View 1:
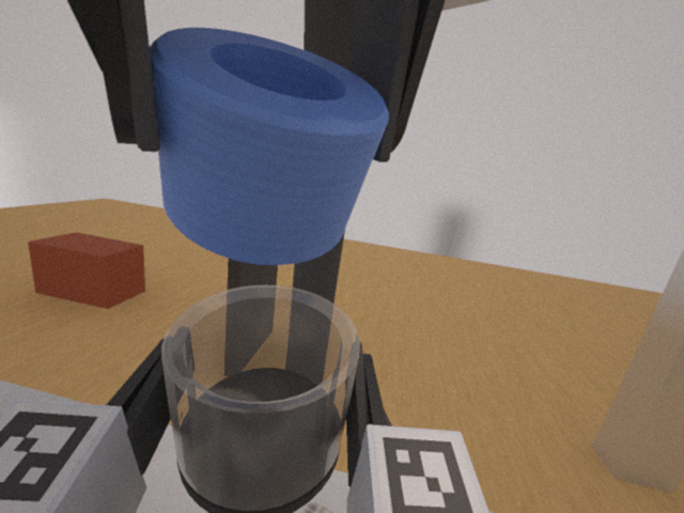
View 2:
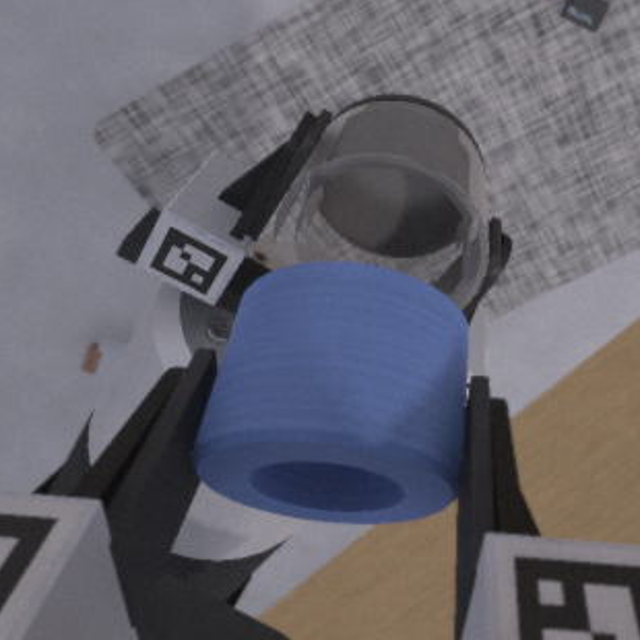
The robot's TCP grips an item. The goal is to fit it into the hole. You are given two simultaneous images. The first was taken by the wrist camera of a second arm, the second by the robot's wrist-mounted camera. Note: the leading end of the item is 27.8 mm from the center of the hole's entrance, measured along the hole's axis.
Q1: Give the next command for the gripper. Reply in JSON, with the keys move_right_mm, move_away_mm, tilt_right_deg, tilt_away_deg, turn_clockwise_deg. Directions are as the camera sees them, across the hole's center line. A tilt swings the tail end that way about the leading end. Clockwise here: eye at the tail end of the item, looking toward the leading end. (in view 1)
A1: {"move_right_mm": 1.9, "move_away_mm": -3.9, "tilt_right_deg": -6, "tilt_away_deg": 19, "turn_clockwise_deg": 0}
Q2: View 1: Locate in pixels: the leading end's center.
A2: (261, 201)
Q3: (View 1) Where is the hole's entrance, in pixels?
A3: (267, 331)
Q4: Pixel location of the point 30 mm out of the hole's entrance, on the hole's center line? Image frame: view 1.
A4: (272, 195)
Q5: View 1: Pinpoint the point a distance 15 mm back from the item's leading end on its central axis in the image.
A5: (273, 123)
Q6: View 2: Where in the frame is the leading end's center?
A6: (356, 329)
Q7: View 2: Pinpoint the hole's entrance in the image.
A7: (381, 253)
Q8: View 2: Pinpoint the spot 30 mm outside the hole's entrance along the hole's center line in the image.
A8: (356, 361)
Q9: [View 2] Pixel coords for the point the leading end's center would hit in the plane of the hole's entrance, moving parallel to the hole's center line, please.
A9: (379, 233)
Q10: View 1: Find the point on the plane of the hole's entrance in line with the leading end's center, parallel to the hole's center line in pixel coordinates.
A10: (259, 320)
